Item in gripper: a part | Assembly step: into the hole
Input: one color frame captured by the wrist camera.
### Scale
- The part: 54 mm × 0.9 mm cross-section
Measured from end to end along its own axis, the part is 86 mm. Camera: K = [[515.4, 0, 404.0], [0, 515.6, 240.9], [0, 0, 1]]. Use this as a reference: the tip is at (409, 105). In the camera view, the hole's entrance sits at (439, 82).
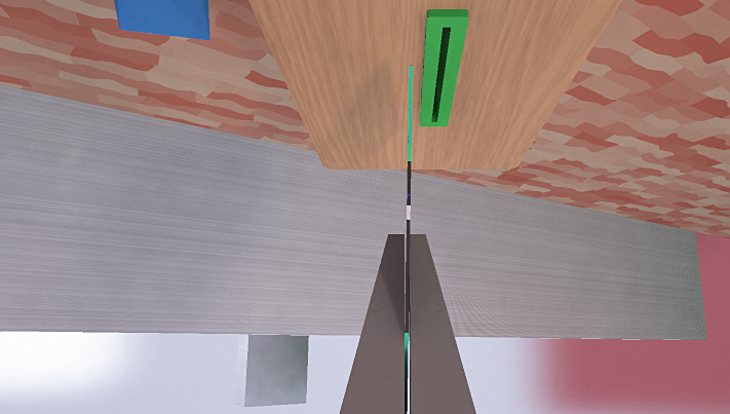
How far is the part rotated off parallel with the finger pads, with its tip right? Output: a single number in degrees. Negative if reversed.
+1
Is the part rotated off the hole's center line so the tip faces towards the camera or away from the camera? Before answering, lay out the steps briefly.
If it were straight, the part would be seen about 64° from end-on
It's seen about 68° from end-on
Its rear end leans 68 - 64 = 4° away from the camera, so its tip points towards the camera
Answer: towards
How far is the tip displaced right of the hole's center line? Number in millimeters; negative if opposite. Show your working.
Tip at (409, 105), hole at (439, 82)
Gap along the axis ≈ 6.0 mm
Pushed straight in, it lands at (409, 87)
Its miss has a component of 29.8 px left
Scale that way ≈ 3.29 px/mm
Offset = 29.8 / 3.29 = 9.1 mm
Answer: -9.1
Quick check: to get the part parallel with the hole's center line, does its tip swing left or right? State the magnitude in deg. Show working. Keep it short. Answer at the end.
Tip at (409, 105)
50 mm back along its center line: (407, 270)
If it were straight, that would be at (410, 268)
The difference has a component of 3.5 px left
At about 3.46 px/mm, that's 3.5 / 3.46 = 1.0 mm
Its rear end leans asin(1.0 / 50) = 1° that way, so its tip points right
Answer: 1° left
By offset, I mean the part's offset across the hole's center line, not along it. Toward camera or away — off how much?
2.4 mm away from the camera.
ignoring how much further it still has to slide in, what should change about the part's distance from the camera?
make it closer
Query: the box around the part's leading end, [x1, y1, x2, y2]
[407, 67, 412, 133]
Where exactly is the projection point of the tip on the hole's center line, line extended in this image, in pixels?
(439, 101)
